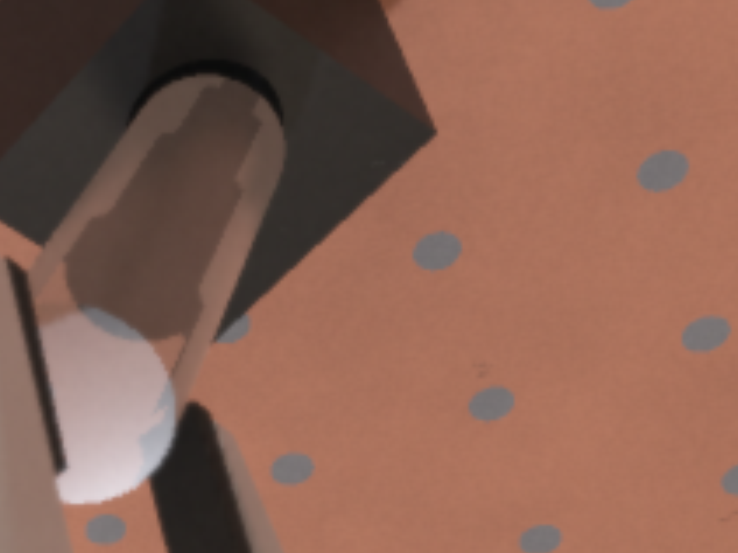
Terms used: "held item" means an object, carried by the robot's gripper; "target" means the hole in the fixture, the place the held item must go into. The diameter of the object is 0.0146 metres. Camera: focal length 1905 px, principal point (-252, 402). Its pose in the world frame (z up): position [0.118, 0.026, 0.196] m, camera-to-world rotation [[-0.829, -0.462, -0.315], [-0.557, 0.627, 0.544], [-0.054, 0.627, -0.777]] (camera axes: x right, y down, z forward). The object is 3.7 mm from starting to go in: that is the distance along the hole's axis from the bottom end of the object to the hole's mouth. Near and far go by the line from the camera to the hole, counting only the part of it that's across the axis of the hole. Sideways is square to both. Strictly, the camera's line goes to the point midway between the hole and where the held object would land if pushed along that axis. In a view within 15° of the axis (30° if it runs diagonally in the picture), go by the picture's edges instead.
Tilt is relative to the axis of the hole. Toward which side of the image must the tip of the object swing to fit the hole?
Left
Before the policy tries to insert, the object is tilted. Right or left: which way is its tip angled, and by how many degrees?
Right, 12 degrees
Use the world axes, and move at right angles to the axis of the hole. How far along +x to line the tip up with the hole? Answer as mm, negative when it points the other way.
-0.1
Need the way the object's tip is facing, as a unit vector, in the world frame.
[-0.39, 0.03, -0.92]
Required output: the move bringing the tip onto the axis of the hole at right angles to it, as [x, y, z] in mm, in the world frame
[-0.1, -0.1, 0.0]
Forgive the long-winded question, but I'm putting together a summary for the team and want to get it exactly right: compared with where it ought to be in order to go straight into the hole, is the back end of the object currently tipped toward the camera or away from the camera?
Toward
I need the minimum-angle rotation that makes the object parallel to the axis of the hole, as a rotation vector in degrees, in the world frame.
[-2, -23, 0]
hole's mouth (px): (203, 127)
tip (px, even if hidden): (208, 147)
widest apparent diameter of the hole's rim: 159 px
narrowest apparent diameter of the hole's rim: 130 px
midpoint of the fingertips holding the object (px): (83, 355)
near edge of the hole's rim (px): (187, 62)
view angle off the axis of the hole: 32°
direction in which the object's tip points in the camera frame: [0.35, -0.38, 0.85]
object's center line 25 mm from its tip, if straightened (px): (246, 299)
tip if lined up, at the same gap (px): (209, 147)
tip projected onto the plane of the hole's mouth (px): (203, 127)
